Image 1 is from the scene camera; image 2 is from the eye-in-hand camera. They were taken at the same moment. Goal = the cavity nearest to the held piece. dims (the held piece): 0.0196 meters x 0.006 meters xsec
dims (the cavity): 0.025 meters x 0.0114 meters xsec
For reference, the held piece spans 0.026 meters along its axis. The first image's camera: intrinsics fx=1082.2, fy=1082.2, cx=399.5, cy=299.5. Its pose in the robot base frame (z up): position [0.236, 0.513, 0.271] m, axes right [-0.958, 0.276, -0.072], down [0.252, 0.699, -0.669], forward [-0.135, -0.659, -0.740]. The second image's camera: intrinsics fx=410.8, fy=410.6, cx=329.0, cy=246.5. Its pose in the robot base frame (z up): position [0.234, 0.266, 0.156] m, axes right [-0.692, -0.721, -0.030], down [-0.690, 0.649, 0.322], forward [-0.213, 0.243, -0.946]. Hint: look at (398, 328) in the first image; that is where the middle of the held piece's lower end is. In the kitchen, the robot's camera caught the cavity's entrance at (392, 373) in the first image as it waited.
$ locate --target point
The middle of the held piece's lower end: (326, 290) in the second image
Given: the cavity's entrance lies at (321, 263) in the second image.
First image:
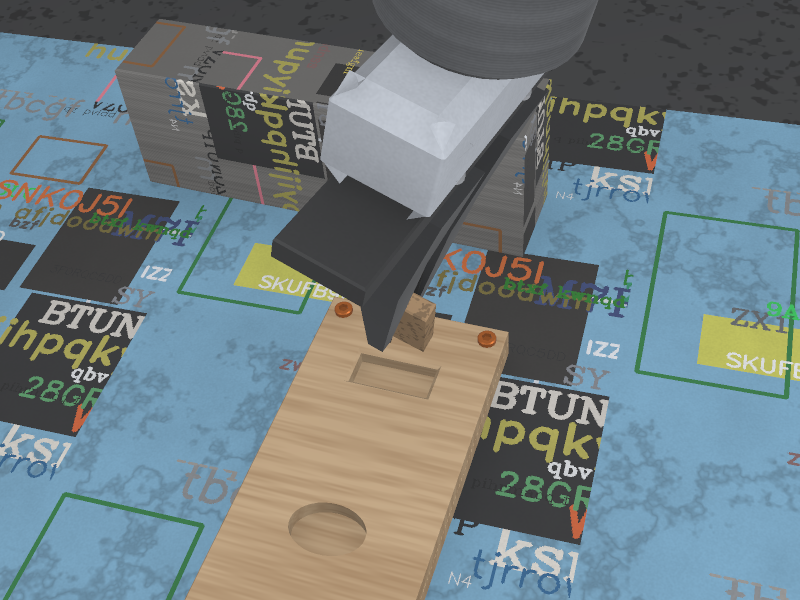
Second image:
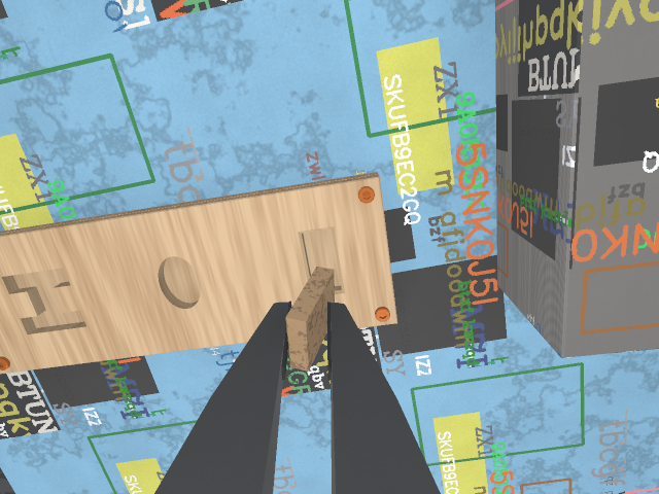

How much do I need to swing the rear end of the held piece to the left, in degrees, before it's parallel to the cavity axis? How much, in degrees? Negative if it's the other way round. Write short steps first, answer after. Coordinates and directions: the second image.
Leading end at (326, 290)
20 mm back along its center line: (305, 331)
If it were straight, that would be at (323, 320)
The difference has a component of 17.6 px to the left
At about 3.42 px/mm, that's 17.6 / 3.42 = 5.1 mm
Its rear end leans asin(5.1 / 20) = 15° that way, so its leading end points to the right
Answer: -15
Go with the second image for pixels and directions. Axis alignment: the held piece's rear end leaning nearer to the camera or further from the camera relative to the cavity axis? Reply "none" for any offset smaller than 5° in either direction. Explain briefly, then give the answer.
Leading end at (326, 290)
20 mm back along its center line: (305, 331)
If it were straight, that would be at (323, 320)
The difference has a component of 15.6 px further from the camera
At about 3.02 px/mm, that's 15.6 / 3.02 = 5.2 mm
Its rear end leans asin(5.2 / 20) = 15° that way, so its leading end points nearer to the camera
Answer: Further
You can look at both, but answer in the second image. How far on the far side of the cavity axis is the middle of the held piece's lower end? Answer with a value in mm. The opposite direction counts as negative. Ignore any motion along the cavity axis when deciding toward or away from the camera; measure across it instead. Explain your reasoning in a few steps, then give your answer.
The second image: leading end at (326, 290), cavity at (321, 263)
The first image: leading end at (398, 328), cavity at (392, 373)
Let g be the gap along the axis, d the offset away from the second image's camera, and s the offset to the right in the second image
s ≈ 2.7 mm
In the second image it looks 9.0 mm out along the axis: 0.36 g + 0.93 d - 0.02 s = 9.0
In the first image it looks 12.6 mm out along the axis: 0.62 g - 0.5 d + 0.6 s = 12.6
Solving: g = 19.5 mm, d = 2.2 mm
Answer: +2.2
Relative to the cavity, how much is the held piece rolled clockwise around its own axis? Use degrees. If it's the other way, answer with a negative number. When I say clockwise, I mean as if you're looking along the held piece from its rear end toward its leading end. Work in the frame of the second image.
+11
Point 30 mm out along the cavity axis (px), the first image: (384, 308)
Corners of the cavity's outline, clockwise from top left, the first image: (360, 351), (437, 367), (425, 396), (348, 378)
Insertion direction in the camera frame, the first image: [0.07, 0.67, 0.74]
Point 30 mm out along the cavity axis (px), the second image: (317, 298)
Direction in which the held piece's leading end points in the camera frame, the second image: [0.31, -0.52, 0.80]
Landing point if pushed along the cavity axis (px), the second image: (328, 269)
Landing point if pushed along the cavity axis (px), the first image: (403, 370)
